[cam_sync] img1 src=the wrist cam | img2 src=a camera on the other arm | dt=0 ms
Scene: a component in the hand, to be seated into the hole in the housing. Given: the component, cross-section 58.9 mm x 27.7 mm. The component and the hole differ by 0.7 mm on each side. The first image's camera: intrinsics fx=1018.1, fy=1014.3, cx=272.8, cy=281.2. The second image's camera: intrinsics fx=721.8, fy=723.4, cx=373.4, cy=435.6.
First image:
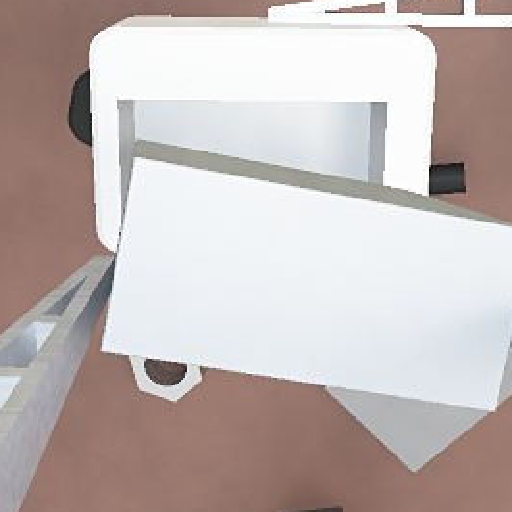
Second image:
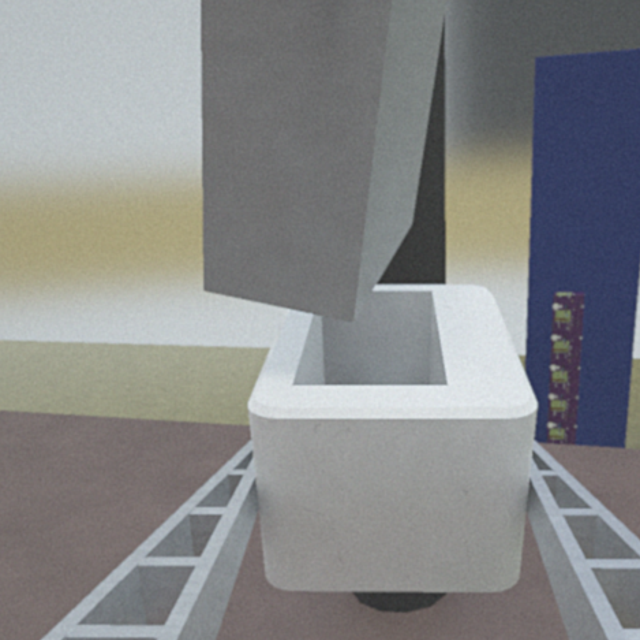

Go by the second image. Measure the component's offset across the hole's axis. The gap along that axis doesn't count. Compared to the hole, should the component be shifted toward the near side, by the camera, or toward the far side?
Toward the far side, 1.3 mm.

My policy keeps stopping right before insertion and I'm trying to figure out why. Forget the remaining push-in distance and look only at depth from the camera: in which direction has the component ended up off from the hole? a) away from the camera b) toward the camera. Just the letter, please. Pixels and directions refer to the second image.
b

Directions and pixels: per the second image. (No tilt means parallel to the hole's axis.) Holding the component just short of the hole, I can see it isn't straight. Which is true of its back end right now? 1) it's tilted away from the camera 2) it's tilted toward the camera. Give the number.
2

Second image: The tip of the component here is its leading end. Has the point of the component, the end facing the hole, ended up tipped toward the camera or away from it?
Away from it

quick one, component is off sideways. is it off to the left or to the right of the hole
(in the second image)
to the left

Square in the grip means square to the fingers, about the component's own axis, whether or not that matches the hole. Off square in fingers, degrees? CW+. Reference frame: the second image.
+10°

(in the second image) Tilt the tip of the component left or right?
Right

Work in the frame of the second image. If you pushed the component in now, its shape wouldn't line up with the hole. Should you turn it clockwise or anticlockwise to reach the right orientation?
Turn it anticlockwise.
